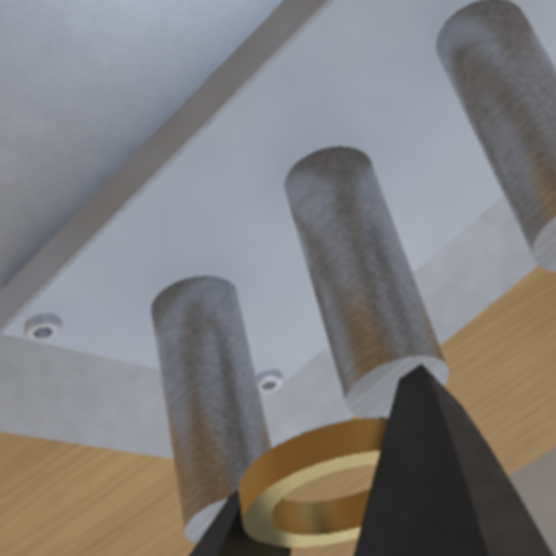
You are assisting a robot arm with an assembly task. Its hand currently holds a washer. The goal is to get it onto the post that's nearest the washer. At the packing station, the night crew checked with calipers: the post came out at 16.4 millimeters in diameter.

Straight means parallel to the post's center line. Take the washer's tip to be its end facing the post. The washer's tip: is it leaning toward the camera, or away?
toward
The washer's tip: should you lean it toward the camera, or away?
away
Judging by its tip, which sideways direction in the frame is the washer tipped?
Right
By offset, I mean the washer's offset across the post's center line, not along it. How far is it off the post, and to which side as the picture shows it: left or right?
11.4 mm to the left
